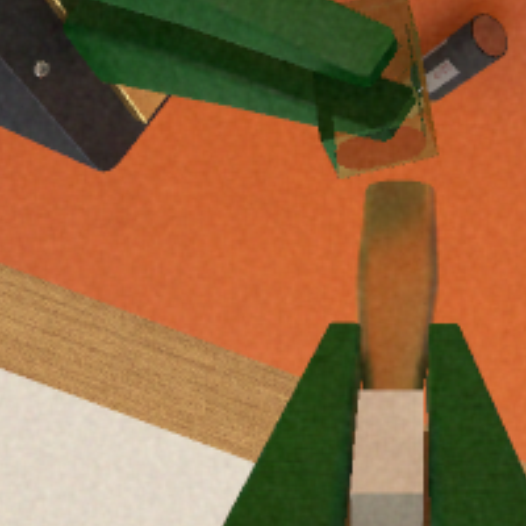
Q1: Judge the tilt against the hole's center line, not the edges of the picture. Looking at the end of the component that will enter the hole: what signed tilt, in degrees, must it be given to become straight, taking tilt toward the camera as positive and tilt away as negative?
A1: 29.5°
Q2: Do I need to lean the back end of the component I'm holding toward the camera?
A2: No.
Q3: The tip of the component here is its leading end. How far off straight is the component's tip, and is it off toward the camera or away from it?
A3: 29.5°, away from the camera
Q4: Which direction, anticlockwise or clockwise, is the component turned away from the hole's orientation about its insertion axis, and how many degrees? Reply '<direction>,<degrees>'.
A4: clockwise,14.9
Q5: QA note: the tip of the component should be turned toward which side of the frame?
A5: Left
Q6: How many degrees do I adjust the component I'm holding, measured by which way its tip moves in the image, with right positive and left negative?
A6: -4.6°
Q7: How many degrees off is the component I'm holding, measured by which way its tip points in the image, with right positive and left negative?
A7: 4.6°
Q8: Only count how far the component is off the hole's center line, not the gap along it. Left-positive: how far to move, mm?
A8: 3.2 mm
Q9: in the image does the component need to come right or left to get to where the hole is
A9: left
